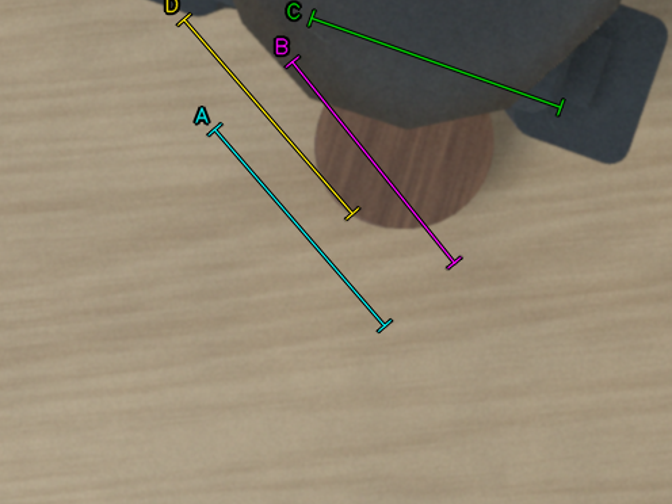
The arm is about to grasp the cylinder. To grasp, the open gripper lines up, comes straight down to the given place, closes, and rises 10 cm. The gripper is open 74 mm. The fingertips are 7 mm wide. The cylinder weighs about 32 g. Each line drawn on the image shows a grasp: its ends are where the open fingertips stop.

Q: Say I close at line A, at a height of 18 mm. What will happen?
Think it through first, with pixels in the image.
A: Open fingertips: (214, 129) and (384, 325)
Way in: clear.
Between the pads: nothing. They close 10 mm to the side of it.
Answer: The fingers miss it, and close on air.
